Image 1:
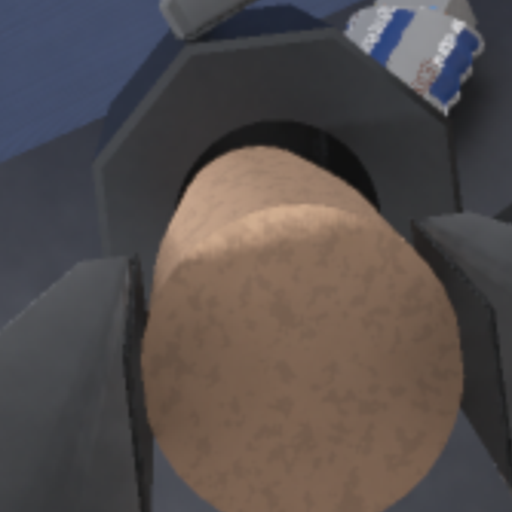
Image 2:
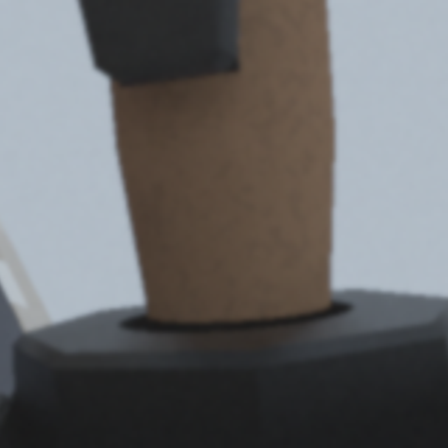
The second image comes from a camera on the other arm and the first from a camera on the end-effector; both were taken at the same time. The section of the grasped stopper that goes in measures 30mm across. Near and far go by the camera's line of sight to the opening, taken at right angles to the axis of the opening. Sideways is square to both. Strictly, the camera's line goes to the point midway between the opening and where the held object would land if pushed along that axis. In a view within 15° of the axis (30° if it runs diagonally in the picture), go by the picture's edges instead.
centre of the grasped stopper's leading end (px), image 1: (259, 229)
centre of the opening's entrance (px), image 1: (277, 224)
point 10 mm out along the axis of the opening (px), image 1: (287, 246)
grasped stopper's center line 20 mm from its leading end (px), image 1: (275, 279)
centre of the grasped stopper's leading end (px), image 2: (238, 308)
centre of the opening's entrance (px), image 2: (234, 314)
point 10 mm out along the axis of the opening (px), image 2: (227, 234)
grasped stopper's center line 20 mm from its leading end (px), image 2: (226, 156)
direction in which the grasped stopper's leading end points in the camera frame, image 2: [0.07, 0.98, -0.18]
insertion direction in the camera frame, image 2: [0.08, 0.98, -0.18]
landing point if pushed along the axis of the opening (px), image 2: (238, 311)
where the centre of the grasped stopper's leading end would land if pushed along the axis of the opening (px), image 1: (259, 229)
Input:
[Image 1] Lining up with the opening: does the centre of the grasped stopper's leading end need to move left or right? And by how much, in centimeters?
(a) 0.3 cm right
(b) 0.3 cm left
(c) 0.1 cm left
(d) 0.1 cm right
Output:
a
